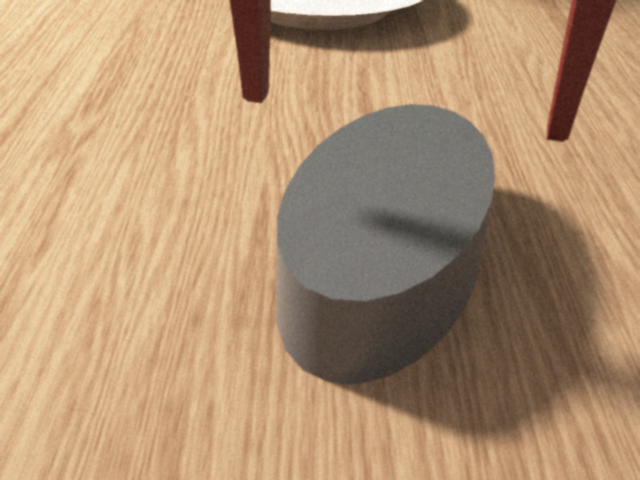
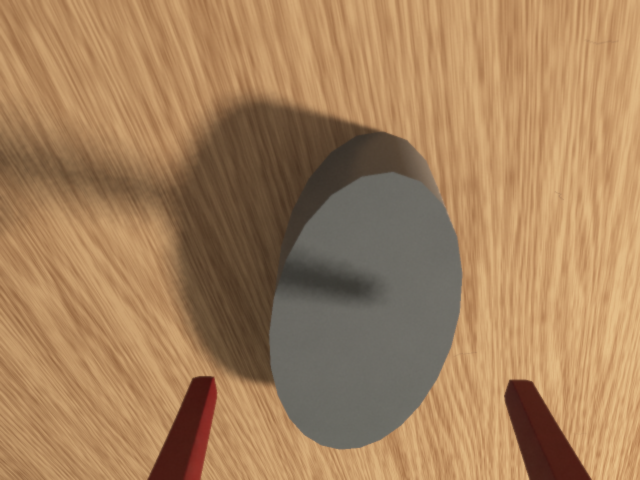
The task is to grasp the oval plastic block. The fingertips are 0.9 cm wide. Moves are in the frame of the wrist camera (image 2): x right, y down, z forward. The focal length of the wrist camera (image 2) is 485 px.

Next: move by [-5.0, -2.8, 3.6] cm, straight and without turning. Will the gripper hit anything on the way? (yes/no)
yes

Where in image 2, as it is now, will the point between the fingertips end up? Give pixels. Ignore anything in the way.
[212, 278]

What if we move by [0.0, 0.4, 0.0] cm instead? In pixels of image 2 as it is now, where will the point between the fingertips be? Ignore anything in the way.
[360, 400]

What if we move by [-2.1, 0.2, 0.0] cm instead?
[287, 392]

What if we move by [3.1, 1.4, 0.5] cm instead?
[463, 429]

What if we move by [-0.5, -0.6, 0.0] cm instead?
[343, 364]

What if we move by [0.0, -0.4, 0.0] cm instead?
[360, 371]

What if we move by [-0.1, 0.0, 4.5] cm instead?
[348, 350]

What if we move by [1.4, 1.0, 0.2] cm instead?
[407, 418]
